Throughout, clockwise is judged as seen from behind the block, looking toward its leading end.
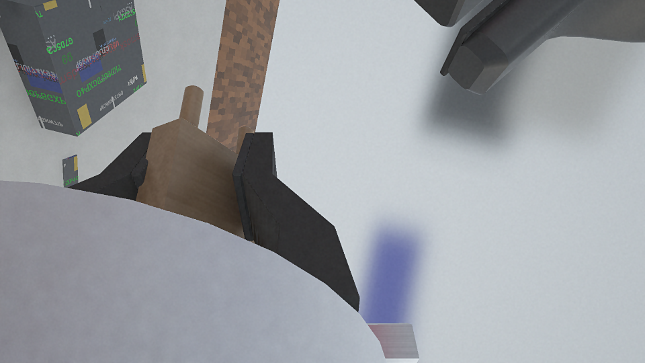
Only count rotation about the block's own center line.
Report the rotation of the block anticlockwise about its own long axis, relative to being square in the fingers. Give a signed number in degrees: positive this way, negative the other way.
+27
